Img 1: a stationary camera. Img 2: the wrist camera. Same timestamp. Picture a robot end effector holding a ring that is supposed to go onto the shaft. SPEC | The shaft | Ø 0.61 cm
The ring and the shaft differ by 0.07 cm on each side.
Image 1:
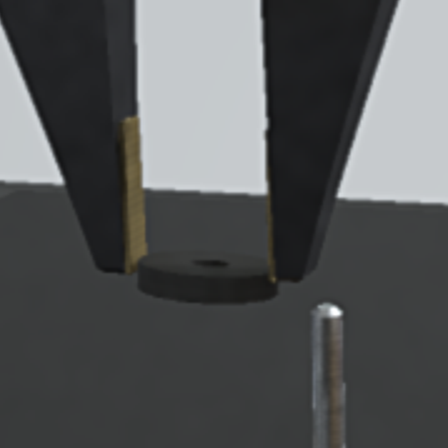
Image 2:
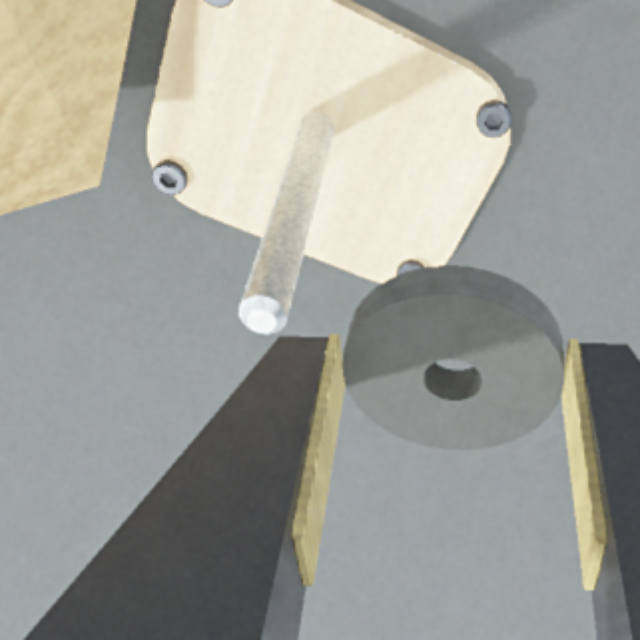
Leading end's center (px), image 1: (208, 290)
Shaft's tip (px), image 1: (326, 306)
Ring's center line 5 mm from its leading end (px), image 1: (209, 266)
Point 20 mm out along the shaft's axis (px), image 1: (324, 209)
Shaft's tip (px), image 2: (261, 321)
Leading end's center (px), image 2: (455, 349)
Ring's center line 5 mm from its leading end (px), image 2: (453, 377)
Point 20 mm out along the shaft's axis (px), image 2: (228, 433)
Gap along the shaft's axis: 1 mm
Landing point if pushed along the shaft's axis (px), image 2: (456, 342)
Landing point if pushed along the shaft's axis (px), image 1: (208, 297)
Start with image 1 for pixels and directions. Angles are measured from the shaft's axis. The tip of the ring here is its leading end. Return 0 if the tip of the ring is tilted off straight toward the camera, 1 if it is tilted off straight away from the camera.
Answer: 0
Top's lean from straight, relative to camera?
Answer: 3° away from the camera.
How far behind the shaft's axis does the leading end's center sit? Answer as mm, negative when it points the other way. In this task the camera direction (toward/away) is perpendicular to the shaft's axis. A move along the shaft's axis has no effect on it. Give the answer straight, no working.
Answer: 10
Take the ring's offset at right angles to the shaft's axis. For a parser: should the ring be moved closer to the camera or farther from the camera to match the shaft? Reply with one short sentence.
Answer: It should be moved closer to the camera.
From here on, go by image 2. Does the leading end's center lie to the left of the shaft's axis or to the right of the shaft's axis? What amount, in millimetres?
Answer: Right, 25 mm
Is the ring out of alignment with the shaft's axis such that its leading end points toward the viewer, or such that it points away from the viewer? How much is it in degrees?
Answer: Toward, 5°
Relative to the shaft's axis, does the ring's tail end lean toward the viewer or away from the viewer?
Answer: Away
